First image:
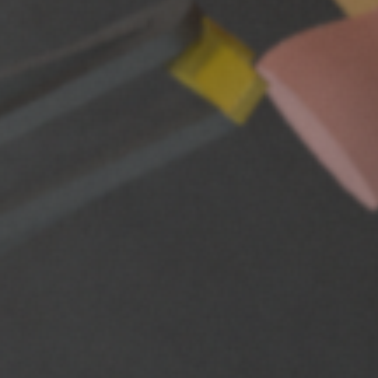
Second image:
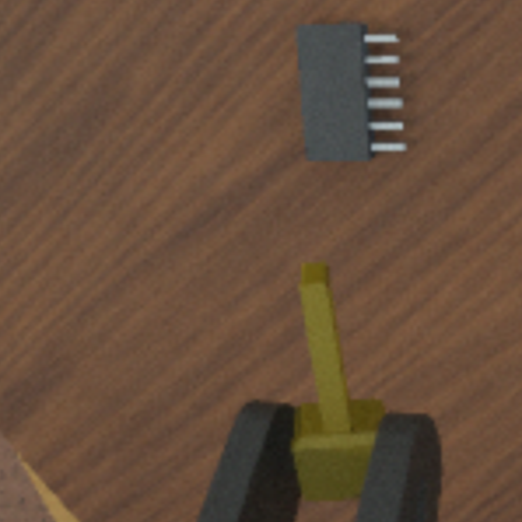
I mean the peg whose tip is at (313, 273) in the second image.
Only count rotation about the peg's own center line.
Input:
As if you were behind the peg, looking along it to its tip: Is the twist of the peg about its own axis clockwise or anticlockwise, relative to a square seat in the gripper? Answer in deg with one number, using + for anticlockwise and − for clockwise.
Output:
-18
